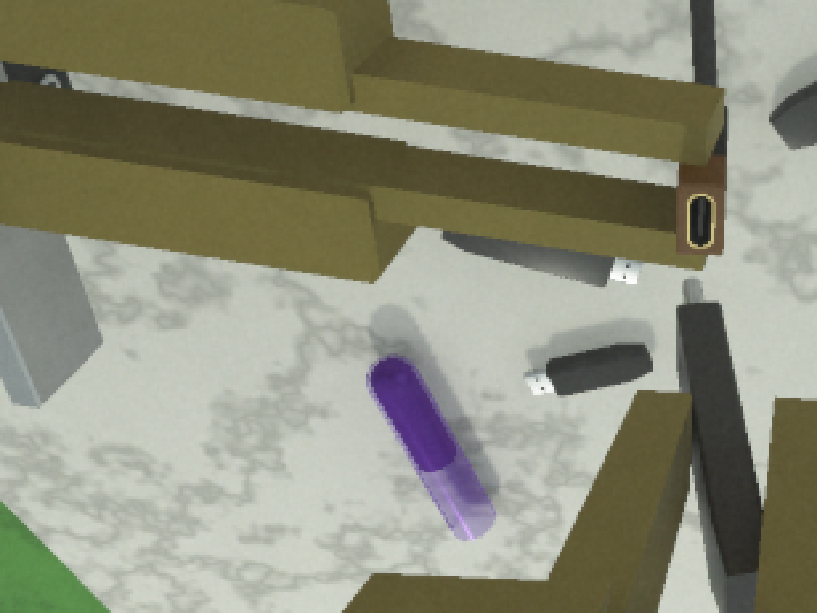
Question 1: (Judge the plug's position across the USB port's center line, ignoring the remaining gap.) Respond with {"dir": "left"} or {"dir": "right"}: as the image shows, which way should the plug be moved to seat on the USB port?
{"dir": "right"}
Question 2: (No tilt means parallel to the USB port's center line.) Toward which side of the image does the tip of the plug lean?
Left
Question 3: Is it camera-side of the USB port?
No.
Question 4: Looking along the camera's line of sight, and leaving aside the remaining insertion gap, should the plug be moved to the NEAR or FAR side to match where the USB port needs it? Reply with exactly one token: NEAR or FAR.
NEAR
